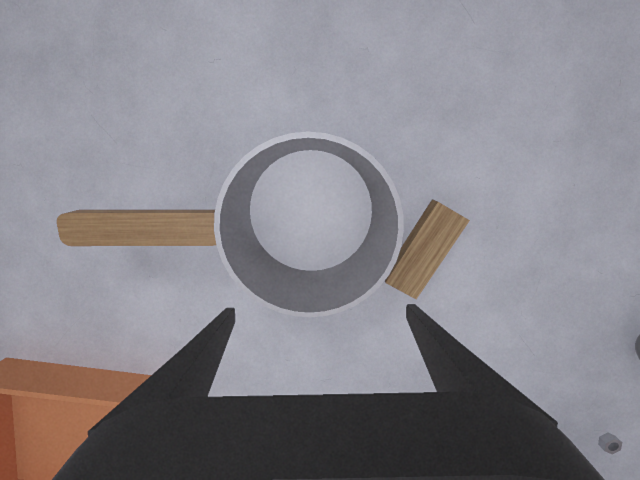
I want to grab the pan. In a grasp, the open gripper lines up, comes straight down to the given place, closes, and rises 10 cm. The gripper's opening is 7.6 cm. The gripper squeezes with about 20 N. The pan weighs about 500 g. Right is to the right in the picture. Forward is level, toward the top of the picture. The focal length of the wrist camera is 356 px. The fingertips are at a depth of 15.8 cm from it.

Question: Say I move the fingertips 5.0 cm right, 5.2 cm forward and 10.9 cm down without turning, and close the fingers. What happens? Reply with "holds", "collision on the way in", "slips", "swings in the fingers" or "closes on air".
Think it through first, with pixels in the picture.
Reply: Open fingertips: (335, 176) and (443, 174)
Their height above the table: 3.8 cm
Way in: clear.
The fingers overlap it by 3.2 cm from their tips.
Width at the pads: 1.2 cm
Once gripped, the pads press on it about 25° from head-on.
Weight: about 500 g
Center of mass: (301, 218), 6.2 cm horizontally from the middle of where it's gripped
That's more twist than the pads can resist.
Answer: swings in the fingers

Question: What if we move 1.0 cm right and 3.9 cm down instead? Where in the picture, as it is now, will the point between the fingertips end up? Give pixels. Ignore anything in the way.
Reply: (337, 281)

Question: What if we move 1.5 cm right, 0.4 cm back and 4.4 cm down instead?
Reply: (346, 285)
